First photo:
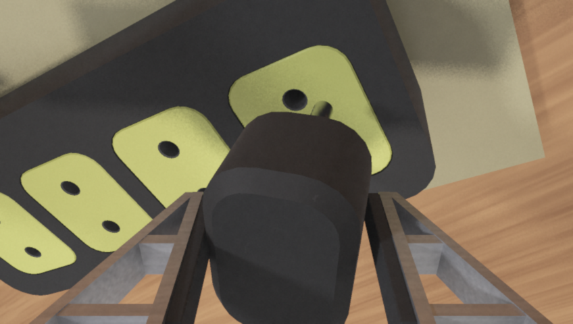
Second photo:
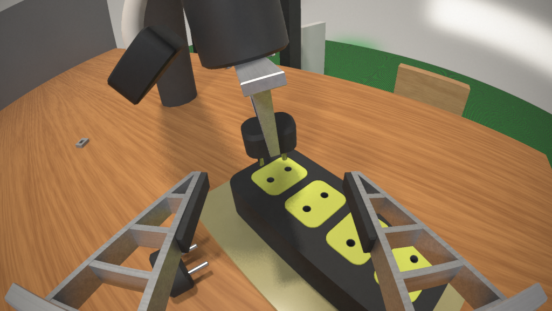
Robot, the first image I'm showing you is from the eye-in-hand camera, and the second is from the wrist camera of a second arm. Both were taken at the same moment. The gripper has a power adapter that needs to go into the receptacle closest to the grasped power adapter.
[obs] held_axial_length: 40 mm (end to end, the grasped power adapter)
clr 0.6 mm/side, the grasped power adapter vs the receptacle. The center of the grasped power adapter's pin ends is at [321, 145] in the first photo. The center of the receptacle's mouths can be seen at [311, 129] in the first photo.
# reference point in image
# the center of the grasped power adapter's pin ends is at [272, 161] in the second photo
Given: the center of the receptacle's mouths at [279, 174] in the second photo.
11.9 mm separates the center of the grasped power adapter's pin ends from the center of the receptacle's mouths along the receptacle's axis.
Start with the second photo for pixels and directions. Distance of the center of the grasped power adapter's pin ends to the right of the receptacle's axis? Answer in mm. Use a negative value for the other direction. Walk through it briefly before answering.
Leading end at [272, 161], receptacle at [279, 174]
Gap along the axis ≈ 11.9 mm
Pushed straight in, it lands at [273, 172]
Its miss has a component of 5.8 px left
Scale that way ≈ 1.22 px/mm
Offset = 5.8 / 1.22 = 4.8 mm
So: -4.8

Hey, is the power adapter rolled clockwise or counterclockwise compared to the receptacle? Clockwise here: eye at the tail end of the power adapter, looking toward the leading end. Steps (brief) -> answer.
Across its leading end, its midline runs from [258, 164] to [287, 158]
Matched to the receptacle, that would run from [261, 169] to [283, 154]
So it's rolled about 28° clockwise
So: Clockwise

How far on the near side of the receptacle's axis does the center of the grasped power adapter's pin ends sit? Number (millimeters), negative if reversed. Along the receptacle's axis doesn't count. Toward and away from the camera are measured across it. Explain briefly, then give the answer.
The second photo: leading end at [272, 161], receptacle at [279, 174]
The first photo: leading end at [321, 145], receptacle at [311, 129]
Let g be the gap along the axis, d the offset away from the second photo's camera, and s the offset to the right in the second photo
s ≈ -4.7 mm
In the second photo it looks 10.2 mm out along the axis: 0.73 g + 0.68 d + 0.01 s = 10.2
In the first photo it looks 2.7 mm across the axis (right is positive): 1.0 d - 0.1 s = 2.7
Solving: g = 12.0 mm, d = 2.2 mm
So: -2.2

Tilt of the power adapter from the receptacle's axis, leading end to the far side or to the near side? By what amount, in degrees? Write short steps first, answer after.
Leading end at [272, 161]
10 mm back along its center line: [271, 152]
If it were straight, that would be at [272, 151]
The difference has a component of 1.1 px to the near side
At about 0.81 px/mm, that's 1.1 / 0.81 = 1.4 mm
Its tail end leans asin(1.4 / 10) = 8° that way, so its leading end points to the far side
So: Far side, 8 degrees

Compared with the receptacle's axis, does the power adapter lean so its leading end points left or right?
Right

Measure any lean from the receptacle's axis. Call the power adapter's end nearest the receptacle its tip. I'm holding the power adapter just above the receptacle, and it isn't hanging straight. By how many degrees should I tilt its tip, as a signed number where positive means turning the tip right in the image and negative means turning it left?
-3°
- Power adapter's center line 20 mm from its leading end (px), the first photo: [301, 199]
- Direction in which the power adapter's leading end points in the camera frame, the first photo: [0.25, -0.56, 0.79]
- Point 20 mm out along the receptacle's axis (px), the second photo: [278, 155]
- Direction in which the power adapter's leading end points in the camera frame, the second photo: [0.08, 0.68, 0.73]
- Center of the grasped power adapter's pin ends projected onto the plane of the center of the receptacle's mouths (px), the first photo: [324, 116]
